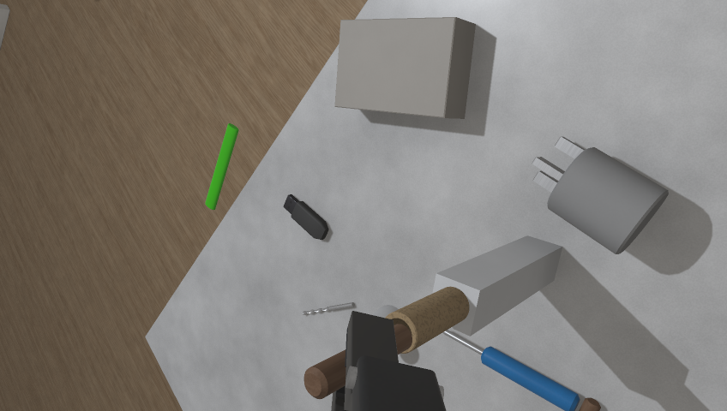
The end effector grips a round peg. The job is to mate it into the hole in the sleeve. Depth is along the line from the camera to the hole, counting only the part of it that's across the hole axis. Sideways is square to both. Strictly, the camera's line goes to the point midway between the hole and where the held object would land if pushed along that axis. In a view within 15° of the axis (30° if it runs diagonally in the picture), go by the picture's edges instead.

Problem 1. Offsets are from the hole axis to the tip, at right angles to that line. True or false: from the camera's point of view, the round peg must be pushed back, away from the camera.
True
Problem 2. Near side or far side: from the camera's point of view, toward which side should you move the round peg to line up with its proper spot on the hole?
Far side
